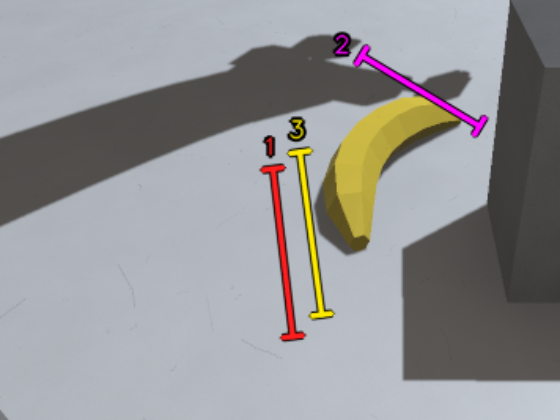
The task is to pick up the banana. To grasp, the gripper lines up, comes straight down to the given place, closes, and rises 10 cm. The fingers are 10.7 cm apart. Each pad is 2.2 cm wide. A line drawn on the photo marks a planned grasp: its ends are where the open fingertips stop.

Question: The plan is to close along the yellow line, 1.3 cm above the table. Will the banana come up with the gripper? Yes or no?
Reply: No
